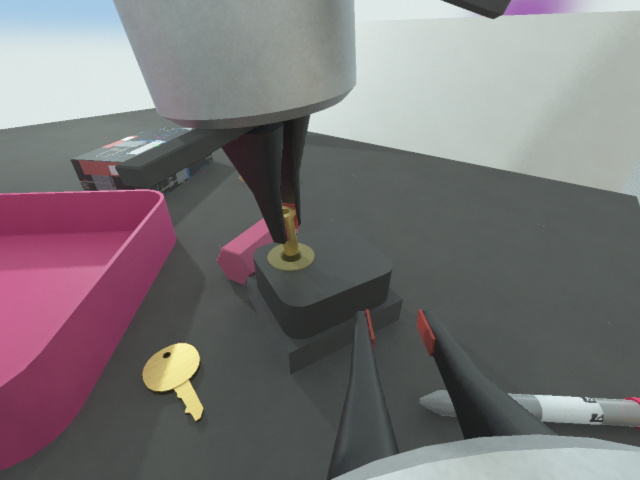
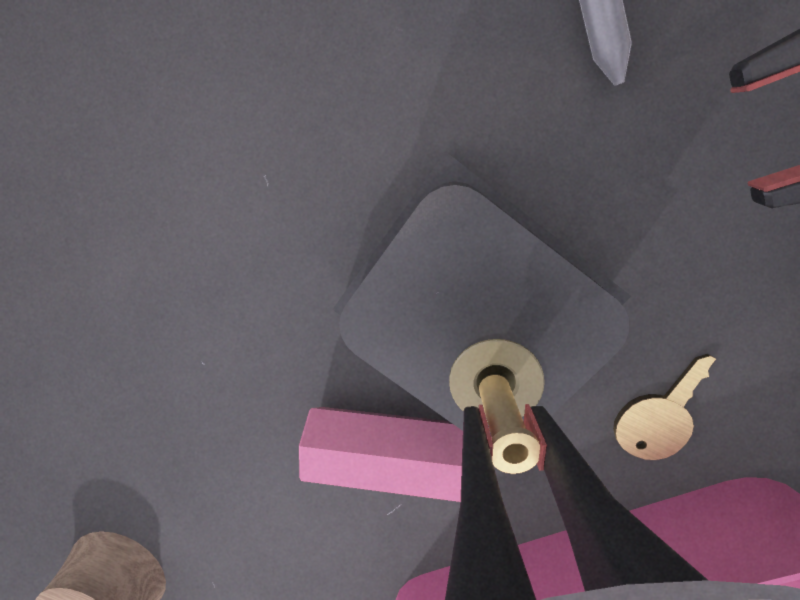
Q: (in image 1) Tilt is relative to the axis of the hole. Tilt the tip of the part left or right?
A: Left
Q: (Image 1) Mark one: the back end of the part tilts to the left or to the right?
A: left
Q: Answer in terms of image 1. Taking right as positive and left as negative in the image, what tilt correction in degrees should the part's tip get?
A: -7°
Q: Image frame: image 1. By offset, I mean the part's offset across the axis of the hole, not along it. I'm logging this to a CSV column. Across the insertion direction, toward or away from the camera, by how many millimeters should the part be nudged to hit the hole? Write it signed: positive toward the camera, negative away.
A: 0.7
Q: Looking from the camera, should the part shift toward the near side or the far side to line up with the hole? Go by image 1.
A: Near side
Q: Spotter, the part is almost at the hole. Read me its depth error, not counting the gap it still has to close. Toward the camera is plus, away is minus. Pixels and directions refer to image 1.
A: -0.7 mm
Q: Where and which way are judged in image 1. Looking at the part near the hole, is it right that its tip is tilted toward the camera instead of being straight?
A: No
